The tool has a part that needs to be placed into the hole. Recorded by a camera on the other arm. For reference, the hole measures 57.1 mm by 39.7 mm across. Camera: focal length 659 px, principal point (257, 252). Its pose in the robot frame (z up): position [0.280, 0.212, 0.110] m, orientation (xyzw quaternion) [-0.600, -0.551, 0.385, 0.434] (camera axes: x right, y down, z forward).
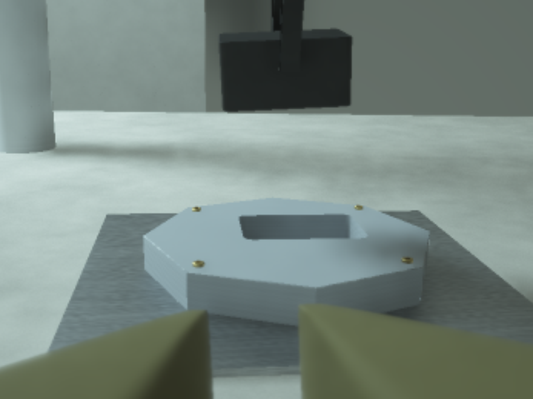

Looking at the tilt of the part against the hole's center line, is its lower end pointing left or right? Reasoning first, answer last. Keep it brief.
Lower end at (283, 101)
10 mm back along its center line: (283, 78)
If it were straight, that would be at (284, 77)
The difference has a component of 1.0 px left
At about 2.27 px/mm, that's 1.0 / 2.27 = 0.4 mm
Its top leans asin(0.4 / 10) = 2° that way, so its lower end points right
So: right
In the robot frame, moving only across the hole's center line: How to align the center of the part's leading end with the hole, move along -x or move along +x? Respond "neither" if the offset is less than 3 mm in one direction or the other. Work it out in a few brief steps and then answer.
Move right ≈ 9.8 mm, along [0.15, 0.99, 0.00]
Move to the far side ≈ 1.1 mm, along [-0.99, 0.15, 0.00]
x: 9.8 × 0.15 + 1.1 × -0.99 = 0.4 mm
So: neither
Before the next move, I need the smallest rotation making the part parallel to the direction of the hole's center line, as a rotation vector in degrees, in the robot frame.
[-3, -4, 0]
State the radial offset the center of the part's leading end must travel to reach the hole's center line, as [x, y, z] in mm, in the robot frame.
[0.4, 9.8, 0.0]
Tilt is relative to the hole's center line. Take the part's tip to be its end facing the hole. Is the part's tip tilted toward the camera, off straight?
No.
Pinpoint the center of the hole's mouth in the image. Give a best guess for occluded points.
(300, 226)
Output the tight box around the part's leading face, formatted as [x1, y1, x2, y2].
[222, 91, 351, 112]
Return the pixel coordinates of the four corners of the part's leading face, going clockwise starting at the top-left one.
(222, 96), (336, 91), (351, 106), (223, 112)
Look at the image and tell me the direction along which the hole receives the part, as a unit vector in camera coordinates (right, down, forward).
[-0.02, 0.94, 0.33]
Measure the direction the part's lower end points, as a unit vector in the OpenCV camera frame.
[0.03, 0.91, 0.40]
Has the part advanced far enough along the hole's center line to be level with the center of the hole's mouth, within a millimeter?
no
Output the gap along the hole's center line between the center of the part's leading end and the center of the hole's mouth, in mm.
58.3 mm
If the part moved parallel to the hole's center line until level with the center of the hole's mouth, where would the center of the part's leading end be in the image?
(279, 226)
